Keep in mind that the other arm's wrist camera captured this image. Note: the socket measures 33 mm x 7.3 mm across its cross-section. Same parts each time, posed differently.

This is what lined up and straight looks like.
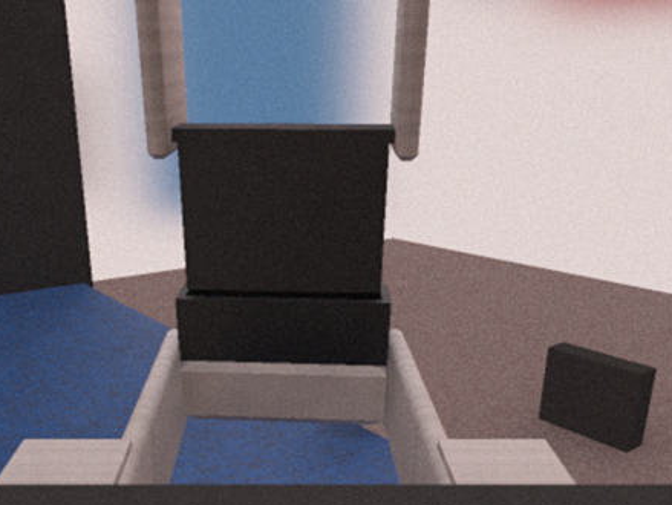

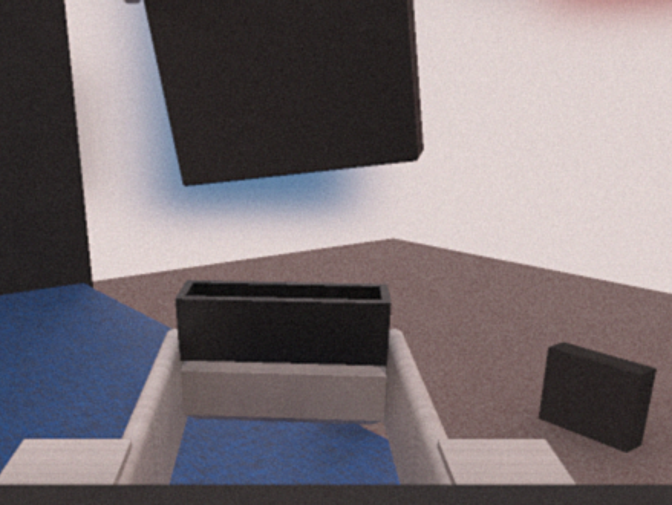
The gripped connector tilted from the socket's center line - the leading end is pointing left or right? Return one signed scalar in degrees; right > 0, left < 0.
+8.8

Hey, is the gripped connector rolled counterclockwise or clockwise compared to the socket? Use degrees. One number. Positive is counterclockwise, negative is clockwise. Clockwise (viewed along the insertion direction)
-12.1

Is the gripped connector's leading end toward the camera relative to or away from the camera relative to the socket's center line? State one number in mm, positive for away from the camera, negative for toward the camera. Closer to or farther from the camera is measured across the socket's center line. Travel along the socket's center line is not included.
-16.6

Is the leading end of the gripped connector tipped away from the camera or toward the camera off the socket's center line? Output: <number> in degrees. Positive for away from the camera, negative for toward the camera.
-0.2

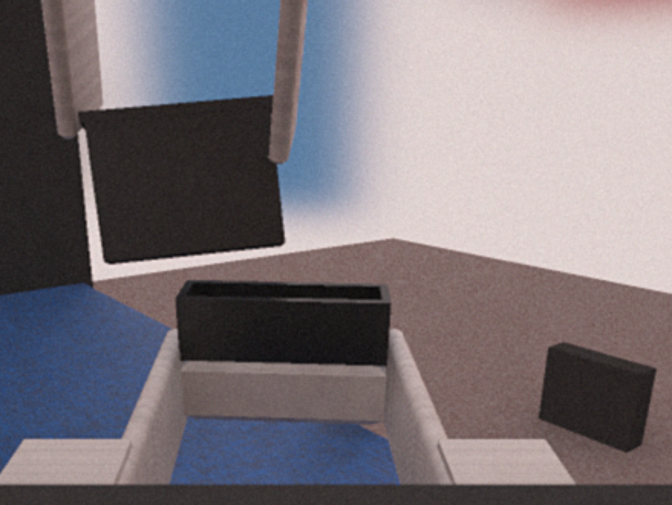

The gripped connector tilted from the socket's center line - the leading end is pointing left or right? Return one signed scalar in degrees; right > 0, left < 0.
+5.0

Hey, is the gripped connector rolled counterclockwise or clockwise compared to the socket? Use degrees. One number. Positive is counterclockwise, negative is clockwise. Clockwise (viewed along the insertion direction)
+11.3

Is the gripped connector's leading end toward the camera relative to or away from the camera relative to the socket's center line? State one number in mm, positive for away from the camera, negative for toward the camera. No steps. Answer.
+11.4

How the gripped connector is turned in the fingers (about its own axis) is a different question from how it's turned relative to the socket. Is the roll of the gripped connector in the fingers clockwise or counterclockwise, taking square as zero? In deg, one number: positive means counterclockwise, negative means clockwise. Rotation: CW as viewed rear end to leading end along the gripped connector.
+8.4

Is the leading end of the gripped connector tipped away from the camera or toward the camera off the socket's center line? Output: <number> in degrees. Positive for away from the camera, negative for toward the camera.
-18.9

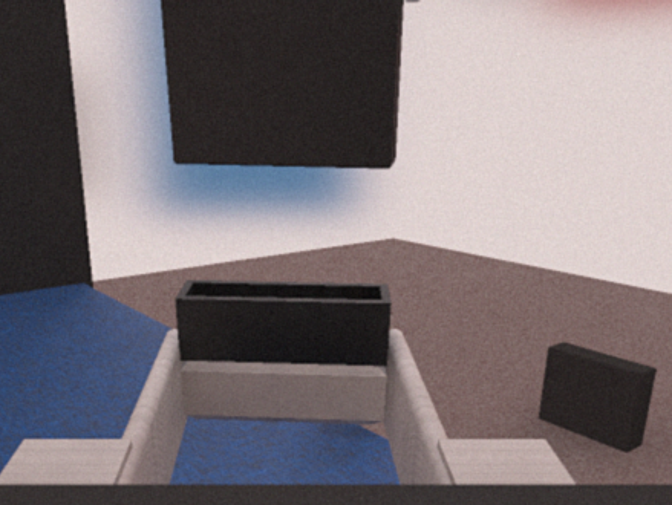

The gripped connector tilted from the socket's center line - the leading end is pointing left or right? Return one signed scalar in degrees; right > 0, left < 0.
+0.8

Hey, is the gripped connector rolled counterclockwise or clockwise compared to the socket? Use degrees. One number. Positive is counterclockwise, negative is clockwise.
-9.9

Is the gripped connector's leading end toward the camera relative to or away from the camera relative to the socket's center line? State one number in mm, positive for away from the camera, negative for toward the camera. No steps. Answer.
-6.9

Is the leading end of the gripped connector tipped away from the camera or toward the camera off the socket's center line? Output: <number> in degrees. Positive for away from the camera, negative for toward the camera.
-0.1

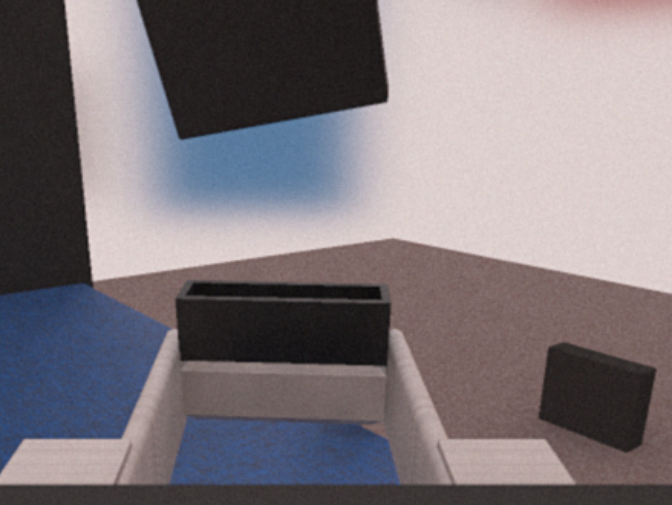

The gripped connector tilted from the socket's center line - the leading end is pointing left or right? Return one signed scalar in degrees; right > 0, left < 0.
+12.3

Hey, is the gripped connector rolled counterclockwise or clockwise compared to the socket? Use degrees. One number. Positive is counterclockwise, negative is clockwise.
-5.0

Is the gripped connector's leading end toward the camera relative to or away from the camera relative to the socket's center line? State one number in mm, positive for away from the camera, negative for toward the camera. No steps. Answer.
-0.2

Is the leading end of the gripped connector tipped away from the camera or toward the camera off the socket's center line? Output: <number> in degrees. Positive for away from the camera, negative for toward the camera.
+10.6

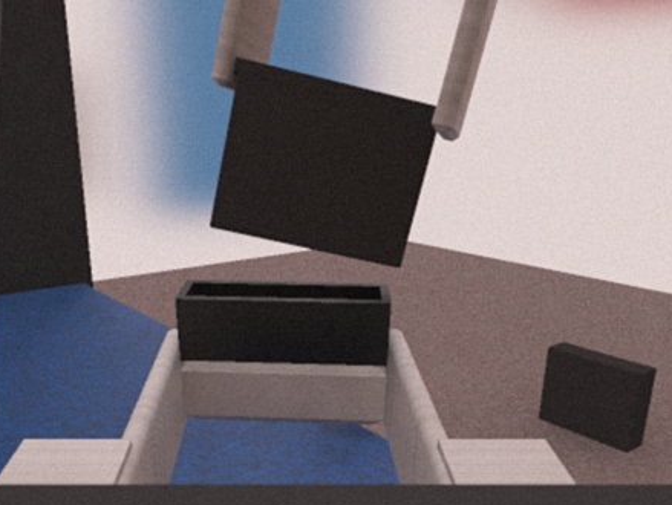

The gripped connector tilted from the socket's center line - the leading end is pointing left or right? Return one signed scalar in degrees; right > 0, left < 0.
-12.4

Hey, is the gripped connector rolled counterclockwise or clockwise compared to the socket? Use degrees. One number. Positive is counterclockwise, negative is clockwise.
+5.9

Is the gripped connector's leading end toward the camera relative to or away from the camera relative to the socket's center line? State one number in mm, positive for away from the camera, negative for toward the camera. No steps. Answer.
+2.0

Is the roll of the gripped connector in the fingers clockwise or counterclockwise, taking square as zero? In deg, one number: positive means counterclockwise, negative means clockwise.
+20.0

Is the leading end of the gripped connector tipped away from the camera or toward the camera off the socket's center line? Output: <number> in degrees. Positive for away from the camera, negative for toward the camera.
-8.5

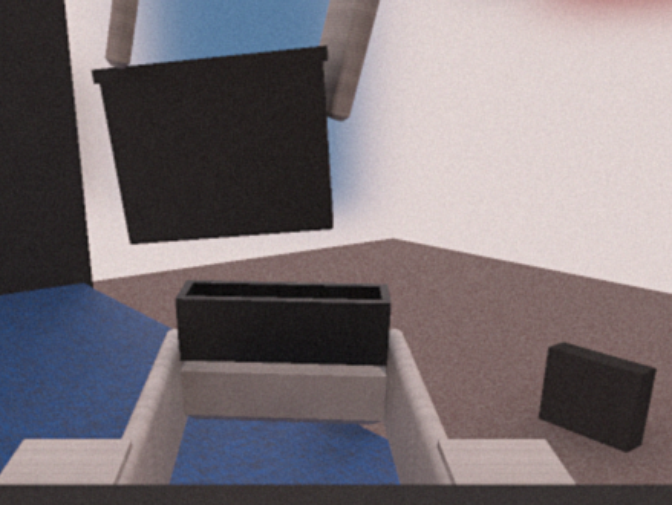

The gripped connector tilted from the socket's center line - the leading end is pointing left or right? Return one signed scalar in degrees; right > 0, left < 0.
+5.2

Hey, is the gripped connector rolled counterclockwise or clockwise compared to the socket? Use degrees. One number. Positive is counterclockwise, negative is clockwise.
-0.1

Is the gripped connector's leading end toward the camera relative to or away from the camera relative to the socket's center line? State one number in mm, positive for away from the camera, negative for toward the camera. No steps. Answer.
-2.5

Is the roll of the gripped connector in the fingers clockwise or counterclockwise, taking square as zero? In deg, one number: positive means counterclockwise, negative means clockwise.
-15.8

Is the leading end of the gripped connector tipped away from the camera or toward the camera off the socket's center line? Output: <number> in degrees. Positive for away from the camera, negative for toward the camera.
-0.8

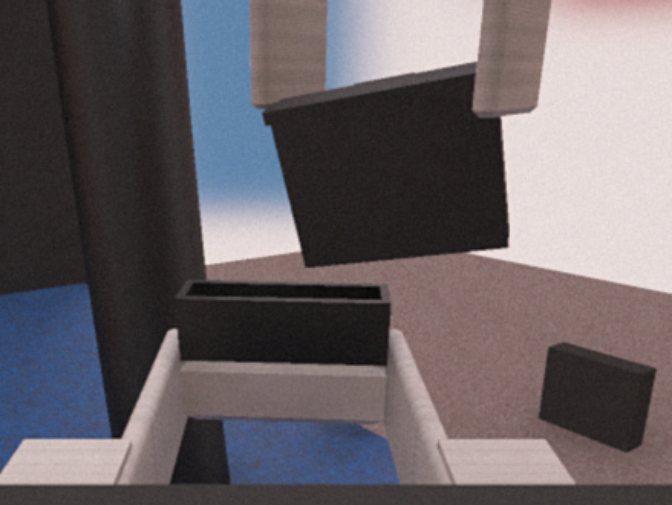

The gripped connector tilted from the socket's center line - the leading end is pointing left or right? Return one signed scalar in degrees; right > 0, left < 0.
+12.8

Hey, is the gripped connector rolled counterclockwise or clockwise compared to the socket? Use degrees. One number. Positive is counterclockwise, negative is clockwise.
-13.1

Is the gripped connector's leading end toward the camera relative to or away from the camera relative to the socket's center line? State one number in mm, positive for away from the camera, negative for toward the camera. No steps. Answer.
-1.5

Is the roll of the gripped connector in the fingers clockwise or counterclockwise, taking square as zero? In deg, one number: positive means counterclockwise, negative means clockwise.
+19.6

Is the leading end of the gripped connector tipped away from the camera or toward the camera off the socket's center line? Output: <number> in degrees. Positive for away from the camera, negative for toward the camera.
+8.0
